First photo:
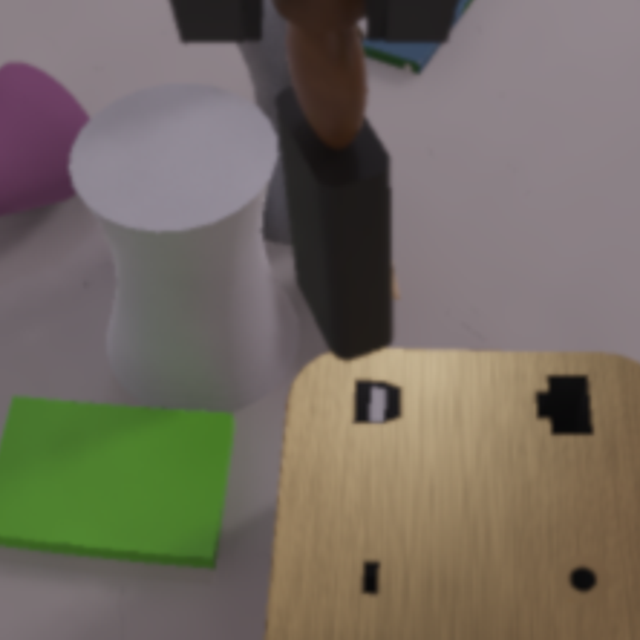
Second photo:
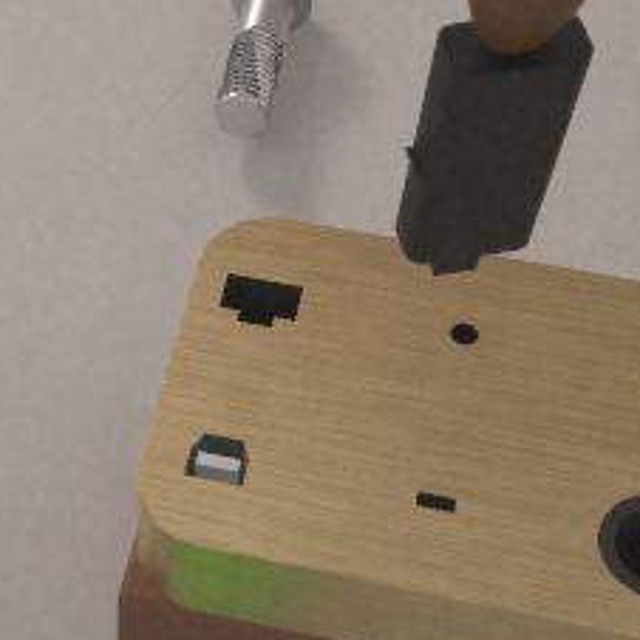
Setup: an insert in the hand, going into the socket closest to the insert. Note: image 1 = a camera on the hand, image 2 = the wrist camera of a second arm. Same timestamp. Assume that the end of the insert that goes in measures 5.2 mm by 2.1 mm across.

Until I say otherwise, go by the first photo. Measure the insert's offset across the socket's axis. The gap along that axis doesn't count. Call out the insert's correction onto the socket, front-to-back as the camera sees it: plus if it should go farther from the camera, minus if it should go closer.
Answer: -6.4 mm
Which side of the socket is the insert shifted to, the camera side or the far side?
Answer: The far side, 6.4 mm.
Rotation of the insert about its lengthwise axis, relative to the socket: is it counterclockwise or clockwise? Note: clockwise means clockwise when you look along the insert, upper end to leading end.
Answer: counterclockwise
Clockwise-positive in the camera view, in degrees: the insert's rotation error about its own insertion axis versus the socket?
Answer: -24.7°
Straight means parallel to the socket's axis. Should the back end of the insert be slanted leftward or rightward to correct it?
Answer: It should be slanted rightward.
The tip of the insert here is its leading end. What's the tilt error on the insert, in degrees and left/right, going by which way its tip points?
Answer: 2.1° right
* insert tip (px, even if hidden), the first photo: (345, 337)
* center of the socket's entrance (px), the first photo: (370, 577)
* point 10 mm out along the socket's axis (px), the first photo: (372, 549)
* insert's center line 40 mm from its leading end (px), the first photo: (327, 80)
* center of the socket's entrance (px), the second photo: (436, 502)
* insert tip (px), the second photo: (452, 266)
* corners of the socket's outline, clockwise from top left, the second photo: (418, 491), (456, 499), (454, 512), (415, 504)
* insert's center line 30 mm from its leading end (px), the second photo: (507, 72)
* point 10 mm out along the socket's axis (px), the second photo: (447, 463)
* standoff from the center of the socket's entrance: 53.8 mm
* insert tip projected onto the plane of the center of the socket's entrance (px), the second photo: (388, 515)
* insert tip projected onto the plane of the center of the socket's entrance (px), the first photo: (346, 540)
